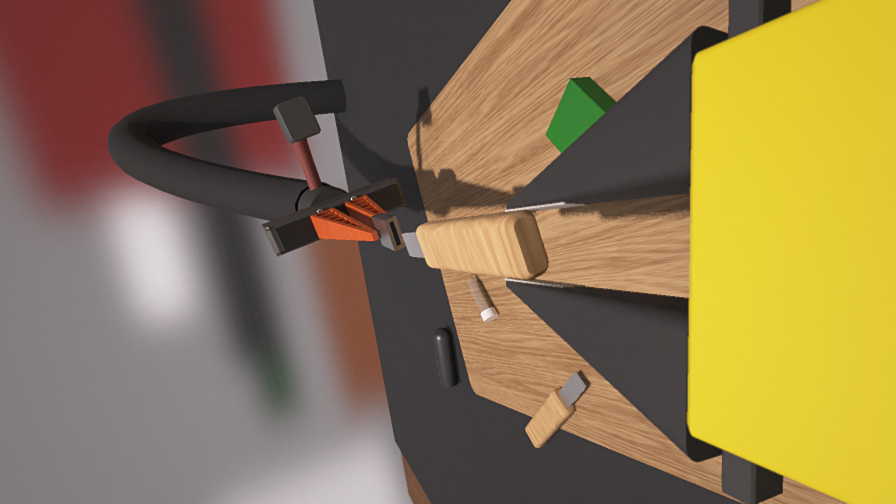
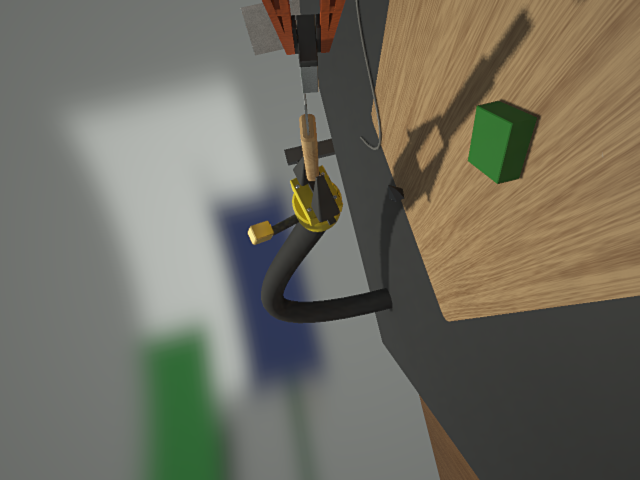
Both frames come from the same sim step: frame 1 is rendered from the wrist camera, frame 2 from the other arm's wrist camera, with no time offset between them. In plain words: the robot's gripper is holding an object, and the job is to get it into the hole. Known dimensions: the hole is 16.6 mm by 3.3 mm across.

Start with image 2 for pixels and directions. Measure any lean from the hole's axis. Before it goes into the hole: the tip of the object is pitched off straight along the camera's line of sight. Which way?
Away from the lens
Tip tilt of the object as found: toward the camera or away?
As found, the tip is tilted 9° away from the camera.
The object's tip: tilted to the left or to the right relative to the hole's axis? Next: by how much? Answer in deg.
0°
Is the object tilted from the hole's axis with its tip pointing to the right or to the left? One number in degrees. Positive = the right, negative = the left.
0
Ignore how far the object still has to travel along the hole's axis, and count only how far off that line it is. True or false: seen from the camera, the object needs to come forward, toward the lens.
True
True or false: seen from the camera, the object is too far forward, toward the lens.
False
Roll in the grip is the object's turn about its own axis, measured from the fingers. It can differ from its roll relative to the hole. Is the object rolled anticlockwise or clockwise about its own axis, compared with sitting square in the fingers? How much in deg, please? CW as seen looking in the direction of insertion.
anticlockwise, 22°
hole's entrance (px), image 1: (395, 233)
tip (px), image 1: (406, 244)
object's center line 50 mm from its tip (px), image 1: (439, 244)
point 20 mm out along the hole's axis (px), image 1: (406, 237)
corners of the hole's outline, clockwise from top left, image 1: (388, 222), (393, 220), (401, 244), (397, 246)
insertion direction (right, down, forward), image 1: [-0.46, -0.16, 0.87]
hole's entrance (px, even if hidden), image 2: (309, 72)
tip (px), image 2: (304, 93)
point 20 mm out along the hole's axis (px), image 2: (310, 91)
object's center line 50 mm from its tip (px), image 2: (308, 134)
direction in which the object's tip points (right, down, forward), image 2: [-0.01, -0.16, -0.99]
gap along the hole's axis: 26.7 mm
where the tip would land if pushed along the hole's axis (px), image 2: (301, 69)
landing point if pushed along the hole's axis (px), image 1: (390, 238)
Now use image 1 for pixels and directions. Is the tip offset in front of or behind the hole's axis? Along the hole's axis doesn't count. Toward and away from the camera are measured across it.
in front
